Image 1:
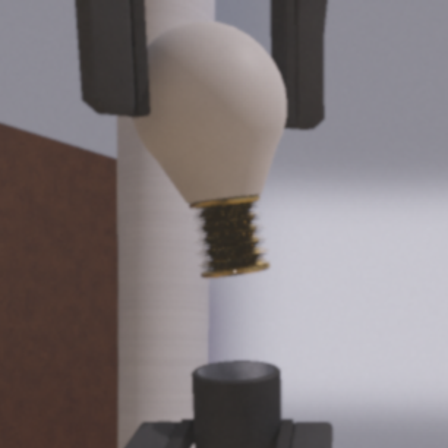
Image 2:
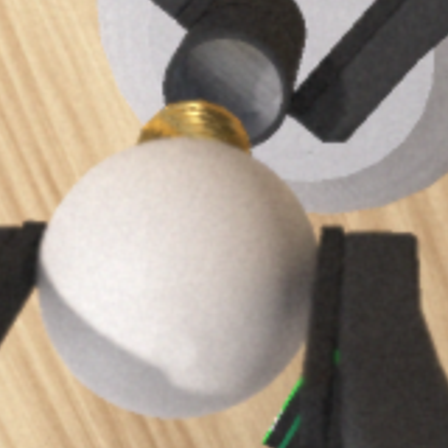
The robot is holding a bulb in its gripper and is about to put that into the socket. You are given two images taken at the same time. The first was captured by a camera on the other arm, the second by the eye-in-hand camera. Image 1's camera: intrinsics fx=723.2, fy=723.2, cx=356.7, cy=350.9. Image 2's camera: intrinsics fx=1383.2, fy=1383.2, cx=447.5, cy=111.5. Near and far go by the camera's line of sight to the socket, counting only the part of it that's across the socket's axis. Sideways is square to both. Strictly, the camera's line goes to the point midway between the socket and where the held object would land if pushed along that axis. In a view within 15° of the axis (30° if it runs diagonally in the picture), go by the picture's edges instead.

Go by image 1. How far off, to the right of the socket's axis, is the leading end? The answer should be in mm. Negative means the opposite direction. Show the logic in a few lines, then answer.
Leading end at x=236, y=273, socket at x=236, y=369
Gap along the axis ≈ 18.4 mm
Pushed straight in, it lands at x=238, y=366
Its miss has a component of 2.3 px to the right
Scale that way ≈ 5.21 px/mm
Offset = 2.3 / 5.21 = 0.4 mm
=> 0.4
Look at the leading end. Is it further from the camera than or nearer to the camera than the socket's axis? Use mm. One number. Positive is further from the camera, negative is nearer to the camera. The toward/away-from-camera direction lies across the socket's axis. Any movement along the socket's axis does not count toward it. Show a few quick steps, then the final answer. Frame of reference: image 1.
Image 1: leading end at x=236, y=273, socket at x=236, y=369
Image 2: leading end at x=194, y=150, socket at x=226, y=92
Let g be the gap along the axis, d the offset away from image 1's camera, and s the offset to the right in image 1
s ≈ 0.4 mm
In image 1 it looks 18.5 mm out along the axis: 0.97 g + 0.24 d = 18.5
In image 2 it looks 8.0 mm out along the axis: 0.3 g + 0.94 d - 0.17 s = 8.0
Solving: g = 18.4 mm, d = 2.7 mm
=> 2.7
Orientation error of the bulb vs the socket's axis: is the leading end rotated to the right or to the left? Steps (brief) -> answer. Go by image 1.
Leading end at x=236, y=273
30 mm back along its center line: x=210, y=109
If it were straight, that would be at x=231, y=108
The difference has a component of 21.7 px to the left
At about 5.58 px/mm, that's 21.7 / 5.58 = 3.9 mm
Its rear end leans asin(3.9 / 30) = 7° that way, so its leading end points to the right
=> right
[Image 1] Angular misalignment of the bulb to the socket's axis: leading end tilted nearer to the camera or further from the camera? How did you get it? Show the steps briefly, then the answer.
If it were straight, the bulb would be seen about 84° from end-on
It's seen about 86° from end-on
Its rear end leans 86 - 84 = 2° further from the camera, so its leading end points nearer to the camera
=> nearer
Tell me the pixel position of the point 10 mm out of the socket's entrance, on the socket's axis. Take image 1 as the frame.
x=235, y=318
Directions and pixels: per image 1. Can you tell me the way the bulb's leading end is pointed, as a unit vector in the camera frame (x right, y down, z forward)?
[0.13, 0.97, 0.20]
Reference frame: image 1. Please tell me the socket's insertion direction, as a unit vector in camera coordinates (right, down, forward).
[-0.01, 0.98, 0.22]
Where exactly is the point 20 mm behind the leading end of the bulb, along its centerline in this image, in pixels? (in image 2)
x=186, y=226
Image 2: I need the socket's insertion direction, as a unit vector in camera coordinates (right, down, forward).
[-0.04, -0.29, 0.96]
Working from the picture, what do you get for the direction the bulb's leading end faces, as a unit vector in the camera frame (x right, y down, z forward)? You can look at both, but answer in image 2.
[-0.13, -0.39, 0.91]
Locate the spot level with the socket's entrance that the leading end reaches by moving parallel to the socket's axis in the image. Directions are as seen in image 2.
x=213, y=106
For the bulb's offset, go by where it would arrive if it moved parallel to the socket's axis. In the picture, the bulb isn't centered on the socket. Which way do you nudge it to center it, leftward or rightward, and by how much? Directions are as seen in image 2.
Rightward, 0.9 mm
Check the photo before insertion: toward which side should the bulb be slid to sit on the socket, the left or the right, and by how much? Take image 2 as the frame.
The right, 0.9 mm
